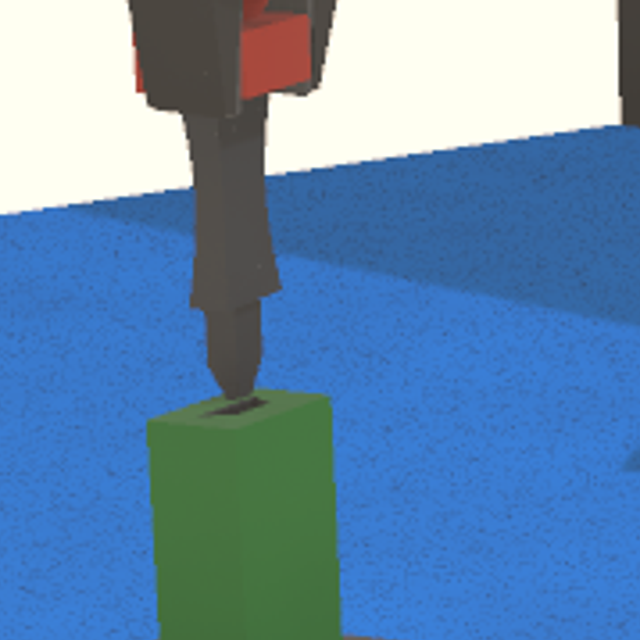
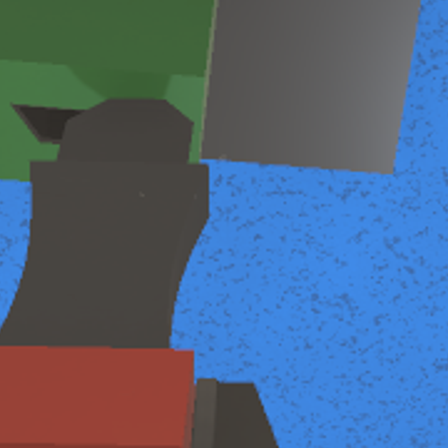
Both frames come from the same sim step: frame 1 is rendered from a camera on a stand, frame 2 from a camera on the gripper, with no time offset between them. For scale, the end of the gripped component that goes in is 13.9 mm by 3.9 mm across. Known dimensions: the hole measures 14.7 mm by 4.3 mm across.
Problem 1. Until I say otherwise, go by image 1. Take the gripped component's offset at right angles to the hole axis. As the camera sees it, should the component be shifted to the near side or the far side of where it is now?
the near side
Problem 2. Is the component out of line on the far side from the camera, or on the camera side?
On the far side from the camera, 8 mm.
